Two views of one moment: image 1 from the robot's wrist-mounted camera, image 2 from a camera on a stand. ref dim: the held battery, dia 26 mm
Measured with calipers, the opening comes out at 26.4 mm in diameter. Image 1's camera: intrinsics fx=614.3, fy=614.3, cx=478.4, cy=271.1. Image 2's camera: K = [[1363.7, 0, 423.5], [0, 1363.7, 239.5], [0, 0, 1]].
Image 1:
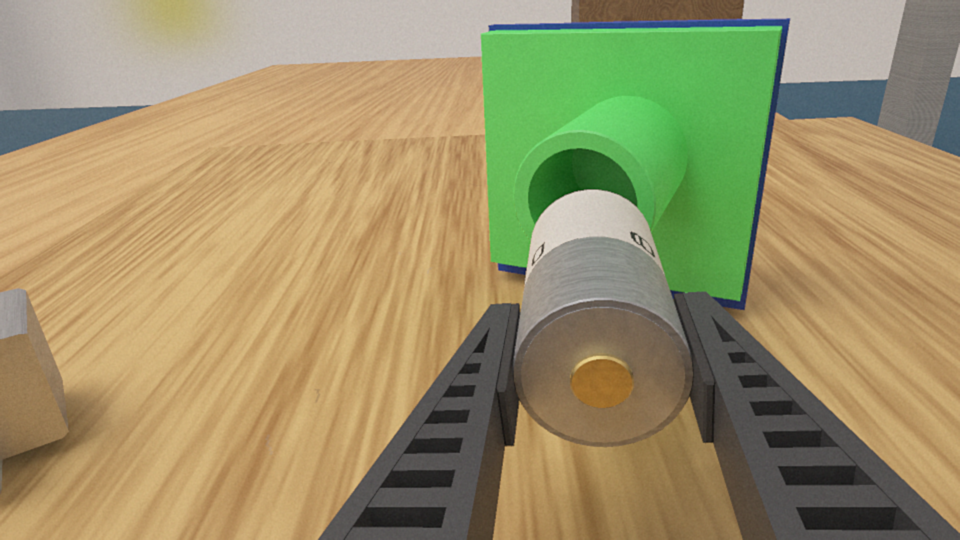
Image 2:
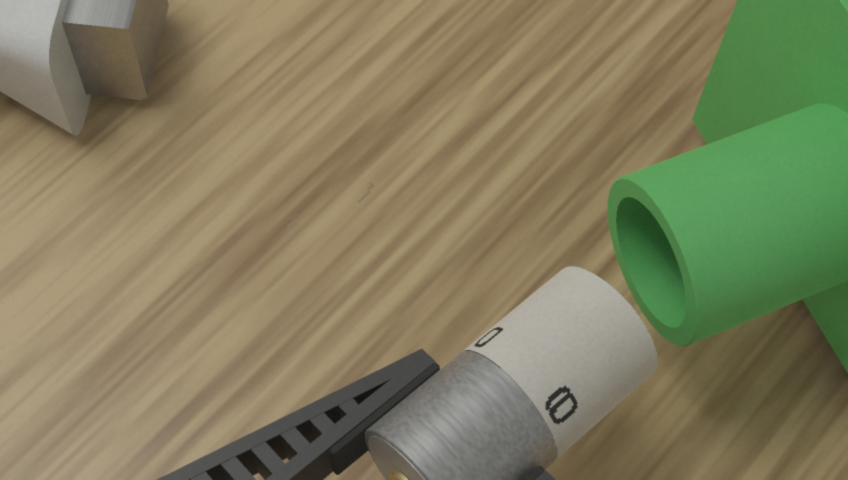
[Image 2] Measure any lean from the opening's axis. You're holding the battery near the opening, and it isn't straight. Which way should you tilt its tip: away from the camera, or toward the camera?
toward

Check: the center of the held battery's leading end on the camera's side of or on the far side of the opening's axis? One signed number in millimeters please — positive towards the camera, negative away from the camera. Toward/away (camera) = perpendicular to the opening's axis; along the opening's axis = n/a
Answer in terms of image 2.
-3

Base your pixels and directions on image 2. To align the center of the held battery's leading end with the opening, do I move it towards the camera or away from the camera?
Towards

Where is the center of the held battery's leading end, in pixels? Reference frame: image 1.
(590, 246)

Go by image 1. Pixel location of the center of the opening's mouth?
(580, 204)

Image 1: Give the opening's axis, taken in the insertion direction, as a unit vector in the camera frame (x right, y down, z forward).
[0.44, -0.41, 0.80]

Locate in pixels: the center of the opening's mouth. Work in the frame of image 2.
(649, 262)

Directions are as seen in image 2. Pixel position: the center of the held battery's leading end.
(607, 320)

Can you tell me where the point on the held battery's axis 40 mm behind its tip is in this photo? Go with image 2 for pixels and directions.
(452, 453)

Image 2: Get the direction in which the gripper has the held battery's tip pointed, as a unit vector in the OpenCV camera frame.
[0.74, -0.57, 0.34]

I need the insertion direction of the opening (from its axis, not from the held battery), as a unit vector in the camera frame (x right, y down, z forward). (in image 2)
[0.92, -0.34, 0.21]

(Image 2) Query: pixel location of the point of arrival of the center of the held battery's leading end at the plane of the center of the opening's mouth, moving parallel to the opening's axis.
(658, 300)

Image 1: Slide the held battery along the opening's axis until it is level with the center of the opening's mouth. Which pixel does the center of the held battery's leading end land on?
(604, 229)
